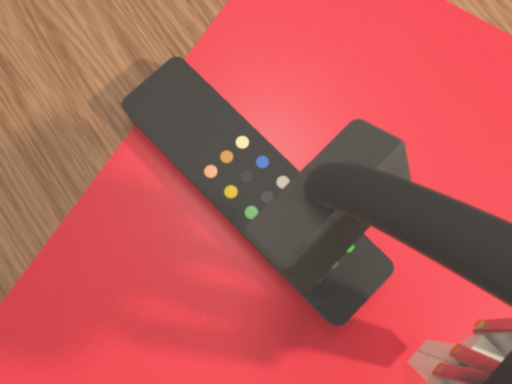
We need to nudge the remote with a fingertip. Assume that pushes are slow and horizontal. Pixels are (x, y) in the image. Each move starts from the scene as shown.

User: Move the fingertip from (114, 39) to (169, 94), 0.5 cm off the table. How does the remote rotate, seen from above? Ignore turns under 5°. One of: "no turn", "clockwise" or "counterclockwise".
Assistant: no turn

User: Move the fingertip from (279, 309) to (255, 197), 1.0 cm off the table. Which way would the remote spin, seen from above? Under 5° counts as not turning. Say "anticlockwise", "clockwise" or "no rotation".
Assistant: anticlockwise

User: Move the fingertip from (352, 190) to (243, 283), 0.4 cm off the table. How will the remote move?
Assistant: It slides, and turns clockwise by about 40° (seen from above).

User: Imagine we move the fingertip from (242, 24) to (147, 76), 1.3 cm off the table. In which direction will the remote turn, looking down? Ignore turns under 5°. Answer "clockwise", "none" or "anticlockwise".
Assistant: anticlockwise

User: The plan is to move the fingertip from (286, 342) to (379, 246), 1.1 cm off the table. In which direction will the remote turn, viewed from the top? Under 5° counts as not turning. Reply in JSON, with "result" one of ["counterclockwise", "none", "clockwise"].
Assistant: {"result": "counterclockwise"}

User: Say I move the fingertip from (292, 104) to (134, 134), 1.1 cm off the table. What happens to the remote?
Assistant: It slides, and turns counterclockwise by about 30° (seen from above).

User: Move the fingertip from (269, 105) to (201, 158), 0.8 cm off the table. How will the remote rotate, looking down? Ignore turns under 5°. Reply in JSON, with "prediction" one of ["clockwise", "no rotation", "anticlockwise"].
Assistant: {"prediction": "anticlockwise"}

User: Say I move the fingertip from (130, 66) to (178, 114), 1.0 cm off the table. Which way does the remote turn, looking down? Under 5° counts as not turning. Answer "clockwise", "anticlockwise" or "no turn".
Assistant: no turn

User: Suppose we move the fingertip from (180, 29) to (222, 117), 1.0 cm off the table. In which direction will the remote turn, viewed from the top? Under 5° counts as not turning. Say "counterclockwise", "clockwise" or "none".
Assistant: counterclockwise
